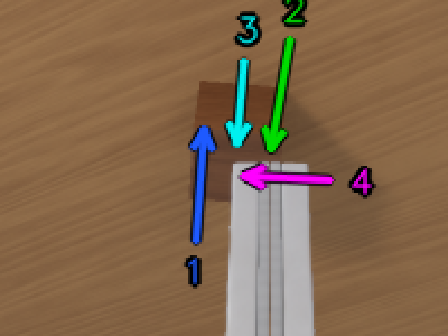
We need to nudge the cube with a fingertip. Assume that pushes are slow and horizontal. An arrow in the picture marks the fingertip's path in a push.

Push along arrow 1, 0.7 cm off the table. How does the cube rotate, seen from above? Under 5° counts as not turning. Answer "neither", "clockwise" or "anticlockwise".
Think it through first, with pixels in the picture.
The push goes from [196, 240] to [204, 129].
In the picture, it goes mostly up.
The center of mass is at [236, 142]. Projected to the push's height, it's at [237, 131].
The push's line passes left of the center of mass.
Pushing up, left of the center of mass, turns it clockwise.
Answer: clockwise
